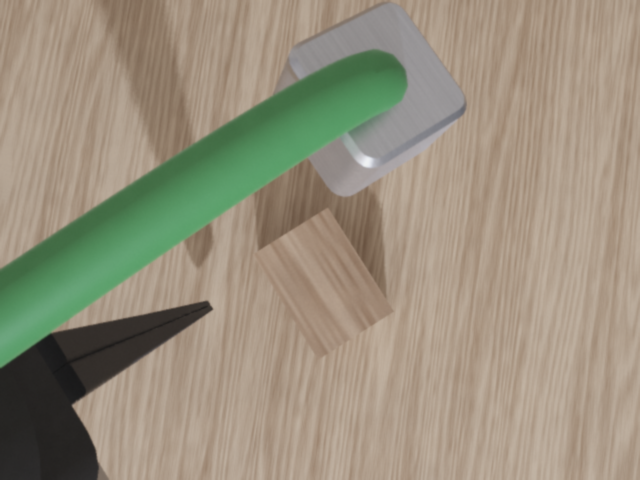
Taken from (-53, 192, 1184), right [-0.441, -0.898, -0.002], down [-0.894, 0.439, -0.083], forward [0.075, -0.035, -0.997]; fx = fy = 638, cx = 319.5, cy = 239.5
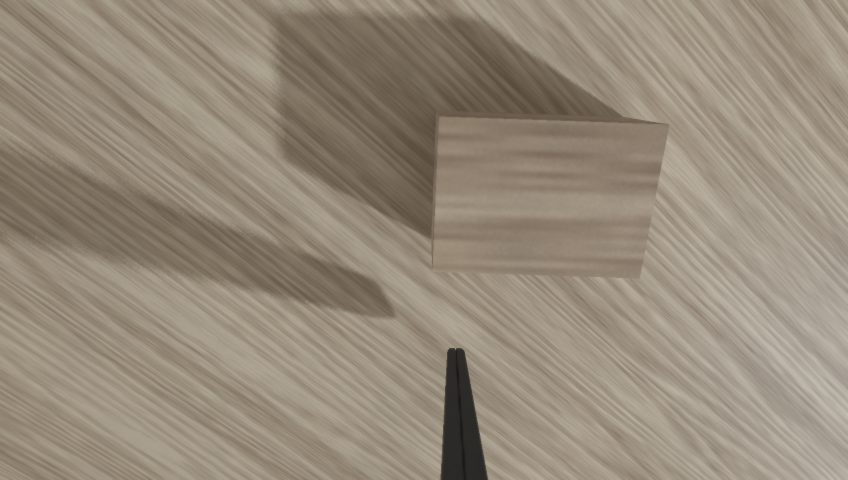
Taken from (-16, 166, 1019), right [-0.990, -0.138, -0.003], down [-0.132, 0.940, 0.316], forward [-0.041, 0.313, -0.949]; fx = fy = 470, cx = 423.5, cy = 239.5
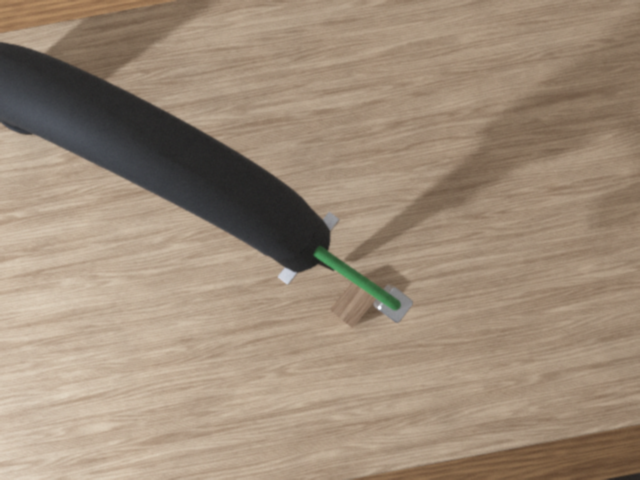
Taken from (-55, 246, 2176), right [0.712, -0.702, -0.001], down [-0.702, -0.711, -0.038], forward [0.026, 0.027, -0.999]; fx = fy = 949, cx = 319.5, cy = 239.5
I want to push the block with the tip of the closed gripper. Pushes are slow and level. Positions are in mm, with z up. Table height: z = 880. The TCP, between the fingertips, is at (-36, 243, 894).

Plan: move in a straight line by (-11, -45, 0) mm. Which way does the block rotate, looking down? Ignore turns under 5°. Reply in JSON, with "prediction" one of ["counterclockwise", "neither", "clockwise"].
{"prediction": "neither"}
